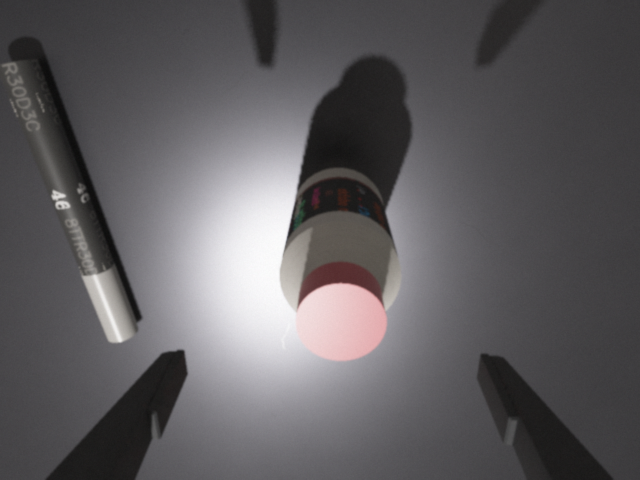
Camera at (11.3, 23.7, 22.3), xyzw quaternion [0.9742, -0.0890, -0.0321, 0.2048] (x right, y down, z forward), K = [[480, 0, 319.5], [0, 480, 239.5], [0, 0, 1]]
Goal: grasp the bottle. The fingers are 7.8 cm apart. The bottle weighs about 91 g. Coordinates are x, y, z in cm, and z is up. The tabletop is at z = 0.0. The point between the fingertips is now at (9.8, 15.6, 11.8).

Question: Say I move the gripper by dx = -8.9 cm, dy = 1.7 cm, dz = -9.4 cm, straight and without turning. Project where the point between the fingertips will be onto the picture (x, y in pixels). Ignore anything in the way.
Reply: (131, 225)

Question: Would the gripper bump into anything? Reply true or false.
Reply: true

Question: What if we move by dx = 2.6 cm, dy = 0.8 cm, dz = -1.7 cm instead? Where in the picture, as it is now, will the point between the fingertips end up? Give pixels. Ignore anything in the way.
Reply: (416, 289)

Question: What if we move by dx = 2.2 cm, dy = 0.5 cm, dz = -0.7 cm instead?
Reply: (409, 321)
